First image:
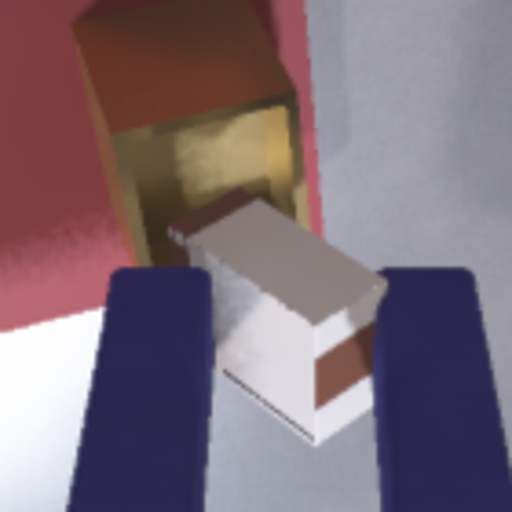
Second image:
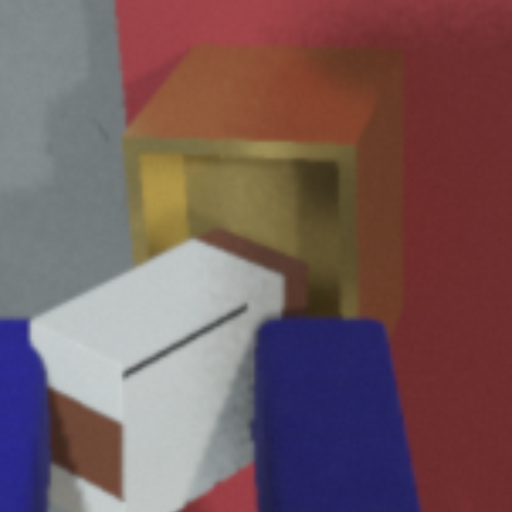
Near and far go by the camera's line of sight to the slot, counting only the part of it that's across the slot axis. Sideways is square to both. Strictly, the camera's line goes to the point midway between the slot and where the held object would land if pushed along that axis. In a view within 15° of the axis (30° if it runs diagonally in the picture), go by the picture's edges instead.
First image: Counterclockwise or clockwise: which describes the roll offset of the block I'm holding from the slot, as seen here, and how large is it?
Clockwise, 4.7°.
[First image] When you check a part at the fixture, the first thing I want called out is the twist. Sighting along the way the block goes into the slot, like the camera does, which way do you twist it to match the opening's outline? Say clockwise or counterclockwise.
counterclockwise
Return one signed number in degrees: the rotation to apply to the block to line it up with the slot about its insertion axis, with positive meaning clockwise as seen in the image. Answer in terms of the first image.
-4.7
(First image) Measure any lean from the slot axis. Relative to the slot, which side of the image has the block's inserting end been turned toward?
Left
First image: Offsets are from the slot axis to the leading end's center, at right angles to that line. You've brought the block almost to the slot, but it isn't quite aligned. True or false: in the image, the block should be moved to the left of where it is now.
False
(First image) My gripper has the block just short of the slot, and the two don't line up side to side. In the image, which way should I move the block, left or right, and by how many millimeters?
Right, 3.4 mm
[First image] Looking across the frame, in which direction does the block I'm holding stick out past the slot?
To the left.
